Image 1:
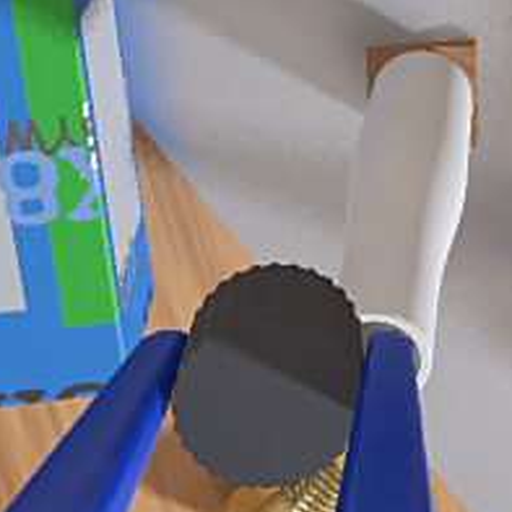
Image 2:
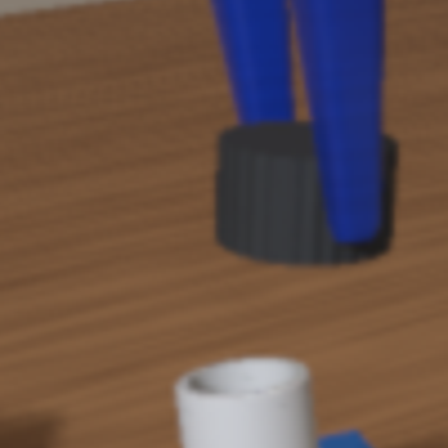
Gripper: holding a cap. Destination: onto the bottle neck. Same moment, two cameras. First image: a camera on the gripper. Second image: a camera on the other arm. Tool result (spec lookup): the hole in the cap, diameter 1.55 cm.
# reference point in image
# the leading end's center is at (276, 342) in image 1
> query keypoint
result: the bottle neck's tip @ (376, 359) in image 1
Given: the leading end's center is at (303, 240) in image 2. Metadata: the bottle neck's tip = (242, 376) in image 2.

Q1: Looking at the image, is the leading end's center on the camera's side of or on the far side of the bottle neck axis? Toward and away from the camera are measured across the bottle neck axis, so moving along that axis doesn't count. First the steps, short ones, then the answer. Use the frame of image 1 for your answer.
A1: Image 1: leading end at (276, 342), bottle neck at (376, 359)
Image 2: leading end at (303, 240), bottle neck at (242, 376)
Let g be the gap along the axis, d the offset away from image 1's camera, and s the offset to the right in image 1
s ≈ -12.3 mm
In image 1 it looks -0.1 mm out along the axis: 0.63 g + 0.77 d + 0.05 s = -0.1
In image 2 it looks 14.3 mm out along the axis: 0.96 g - 0.28 s = 14.3
Solving: g = 11.3 mm, d = -8.6 mm
Answer: Camera's side

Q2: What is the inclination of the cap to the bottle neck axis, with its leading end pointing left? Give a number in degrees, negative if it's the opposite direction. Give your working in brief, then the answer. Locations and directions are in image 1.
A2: Leading end at (276, 342)
10 mm back along its center line: (269, 395)
If it were straight, that would be at (257, 404)
The difference has a component of 10.0 px right
At about 9.42 px/mm, that's 10.0 / 9.42 = 1.1 mm
Its tail end leans asin(1.1 / 10) = 6° that way, so its leading end points left
Answer: 6

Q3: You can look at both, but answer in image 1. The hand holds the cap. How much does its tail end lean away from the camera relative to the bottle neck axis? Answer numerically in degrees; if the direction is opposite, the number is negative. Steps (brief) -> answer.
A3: If it were straight, the cap would be seen about 40° from end-on
It's seen about 32° from end-on
Its tail end leans 40 - 32 = 8° towards the camera, so its leading end points away from the camera
Answer: -8

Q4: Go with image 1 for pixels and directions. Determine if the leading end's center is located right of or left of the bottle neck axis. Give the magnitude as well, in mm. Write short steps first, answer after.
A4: Leading end at (276, 342), bottle neck at (376, 359)
Gap along the axis ≈ 11.4 mm
Pushed straight on, it lands at (295, 282)
Its miss has a component of 96.4 px left
Scale that way ≈ 7.85 px/mm
Offset = 96.4 / 7.85 = 12.3 mm
Answer: Left, 12.3 mm
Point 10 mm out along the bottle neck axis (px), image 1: (366, 416)
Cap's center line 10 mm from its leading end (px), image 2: (307, 153)
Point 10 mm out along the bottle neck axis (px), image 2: (231, 284)
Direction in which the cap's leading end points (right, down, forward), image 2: [-0.04, 0.94, 0.33]
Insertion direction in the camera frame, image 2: [0.10, 0.97, 0.24]
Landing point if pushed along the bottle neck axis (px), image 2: (313, 338)
